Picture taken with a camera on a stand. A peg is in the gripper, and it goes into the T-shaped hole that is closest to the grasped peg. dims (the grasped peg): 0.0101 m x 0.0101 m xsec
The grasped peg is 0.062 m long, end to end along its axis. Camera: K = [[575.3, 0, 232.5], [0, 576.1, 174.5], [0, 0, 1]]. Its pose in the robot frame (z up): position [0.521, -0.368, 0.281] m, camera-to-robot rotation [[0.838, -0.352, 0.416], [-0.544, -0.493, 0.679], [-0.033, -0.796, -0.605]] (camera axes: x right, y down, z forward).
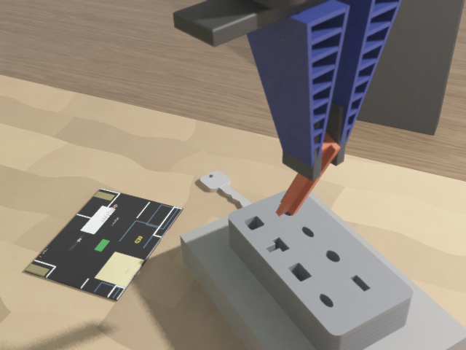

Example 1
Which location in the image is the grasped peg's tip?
(283, 210)
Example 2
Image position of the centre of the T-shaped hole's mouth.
(275, 246)
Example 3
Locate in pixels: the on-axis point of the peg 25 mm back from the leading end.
(299, 186)
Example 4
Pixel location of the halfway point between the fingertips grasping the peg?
(313, 162)
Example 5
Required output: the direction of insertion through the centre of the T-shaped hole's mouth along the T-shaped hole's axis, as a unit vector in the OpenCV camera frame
[0.03, 0.80, 0.60]
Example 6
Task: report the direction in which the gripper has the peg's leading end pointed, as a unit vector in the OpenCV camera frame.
[-0.24, 0.54, 0.81]
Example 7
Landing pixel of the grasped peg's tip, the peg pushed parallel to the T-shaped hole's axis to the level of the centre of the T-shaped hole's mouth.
(282, 251)
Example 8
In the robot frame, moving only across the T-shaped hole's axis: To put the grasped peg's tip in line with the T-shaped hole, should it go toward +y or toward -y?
+y
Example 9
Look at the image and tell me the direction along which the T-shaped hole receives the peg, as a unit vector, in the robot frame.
[0.00, 0.00, -1.00]
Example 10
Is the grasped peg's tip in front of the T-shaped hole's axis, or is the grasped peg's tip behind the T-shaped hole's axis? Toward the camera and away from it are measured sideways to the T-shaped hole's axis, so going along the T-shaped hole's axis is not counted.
In front
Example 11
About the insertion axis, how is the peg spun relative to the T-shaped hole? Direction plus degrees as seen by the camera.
CCW 10°
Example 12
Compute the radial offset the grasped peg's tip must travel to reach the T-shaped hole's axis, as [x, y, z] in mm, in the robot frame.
[-0.8, 5.6, 0.0]
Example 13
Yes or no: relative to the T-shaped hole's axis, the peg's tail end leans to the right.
Yes
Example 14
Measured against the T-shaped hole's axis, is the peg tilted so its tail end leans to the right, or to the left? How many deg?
Right, 17°
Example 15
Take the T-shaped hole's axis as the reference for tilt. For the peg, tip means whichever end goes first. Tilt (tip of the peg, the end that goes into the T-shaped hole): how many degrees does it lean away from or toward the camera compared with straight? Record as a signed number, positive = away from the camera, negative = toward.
18°
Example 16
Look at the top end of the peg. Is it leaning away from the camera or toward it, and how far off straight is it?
Toward the camera, 18 degrees
